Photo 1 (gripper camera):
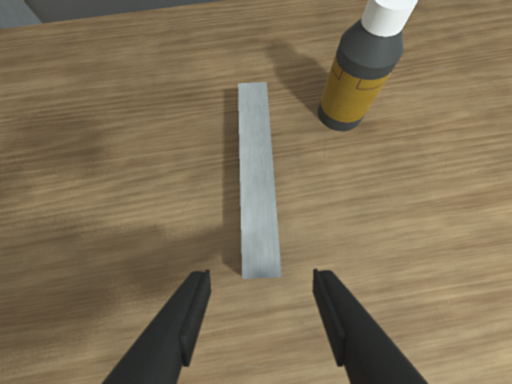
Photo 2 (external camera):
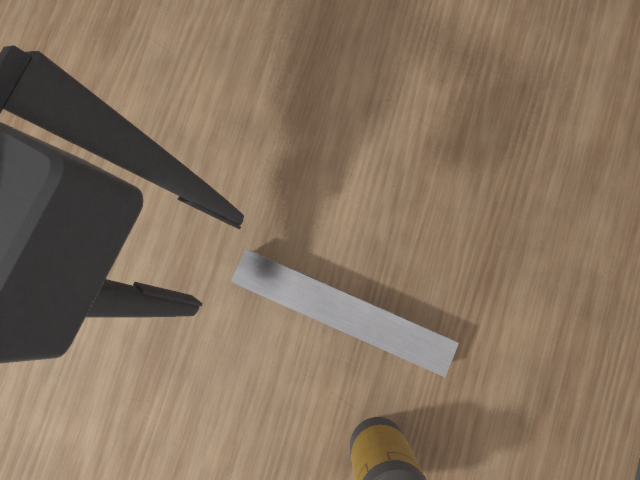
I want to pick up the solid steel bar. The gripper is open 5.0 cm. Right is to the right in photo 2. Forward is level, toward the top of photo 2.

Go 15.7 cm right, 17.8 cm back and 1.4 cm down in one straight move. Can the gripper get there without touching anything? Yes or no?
No
